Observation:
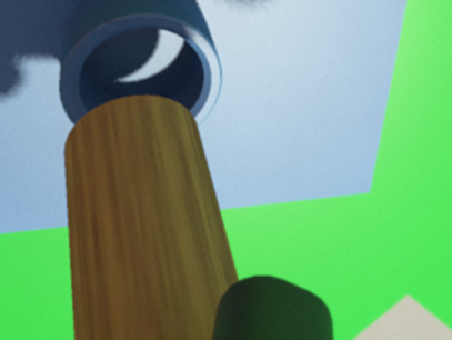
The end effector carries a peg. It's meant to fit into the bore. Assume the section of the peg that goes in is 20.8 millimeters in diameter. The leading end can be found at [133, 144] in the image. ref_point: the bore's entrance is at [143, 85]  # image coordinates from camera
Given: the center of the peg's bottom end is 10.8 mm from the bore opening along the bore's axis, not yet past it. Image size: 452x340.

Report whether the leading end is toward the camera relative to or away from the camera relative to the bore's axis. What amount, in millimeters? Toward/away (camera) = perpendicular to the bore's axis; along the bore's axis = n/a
3.9 mm away

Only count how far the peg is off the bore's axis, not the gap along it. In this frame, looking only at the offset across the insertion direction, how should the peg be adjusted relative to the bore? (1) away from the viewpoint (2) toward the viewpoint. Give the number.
2

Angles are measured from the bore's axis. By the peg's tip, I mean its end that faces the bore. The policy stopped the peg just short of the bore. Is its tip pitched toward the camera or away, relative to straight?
Its tip is pitched toward the camera.

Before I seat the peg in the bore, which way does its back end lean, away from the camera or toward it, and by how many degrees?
Away from the camera, by 10 degrees.

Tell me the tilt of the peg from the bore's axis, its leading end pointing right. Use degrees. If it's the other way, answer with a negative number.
-2
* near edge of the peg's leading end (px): [127, 96]
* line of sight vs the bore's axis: 32°
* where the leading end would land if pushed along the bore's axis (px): [129, 107]
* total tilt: 10°
